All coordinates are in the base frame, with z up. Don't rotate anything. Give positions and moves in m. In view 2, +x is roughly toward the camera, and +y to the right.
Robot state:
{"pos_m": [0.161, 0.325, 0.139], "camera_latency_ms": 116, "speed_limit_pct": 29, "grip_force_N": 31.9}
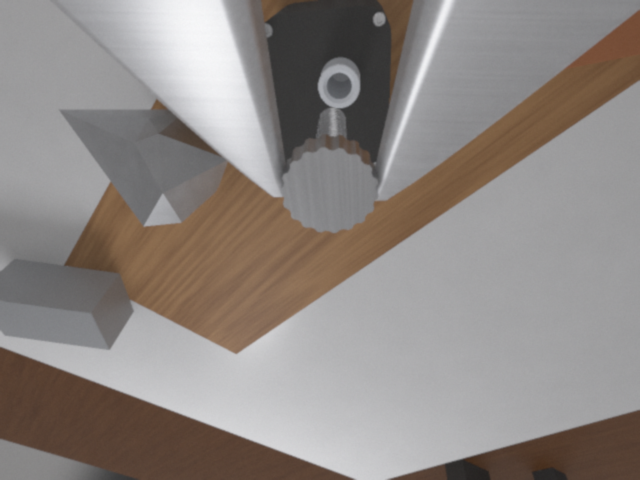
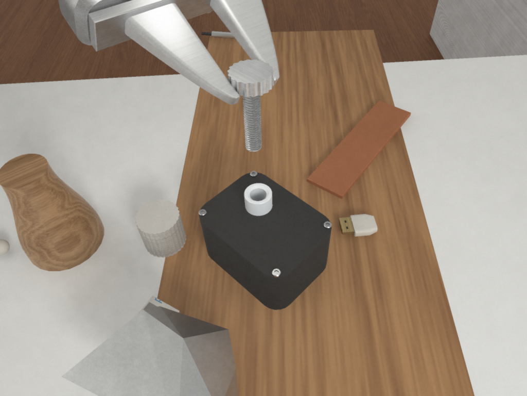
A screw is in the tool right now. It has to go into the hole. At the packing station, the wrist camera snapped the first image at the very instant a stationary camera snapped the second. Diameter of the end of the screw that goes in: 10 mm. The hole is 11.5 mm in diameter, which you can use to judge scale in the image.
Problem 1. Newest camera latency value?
116 ms
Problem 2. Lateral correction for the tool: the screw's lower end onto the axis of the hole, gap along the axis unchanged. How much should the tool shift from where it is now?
[0.000, 0.001, 0.000]
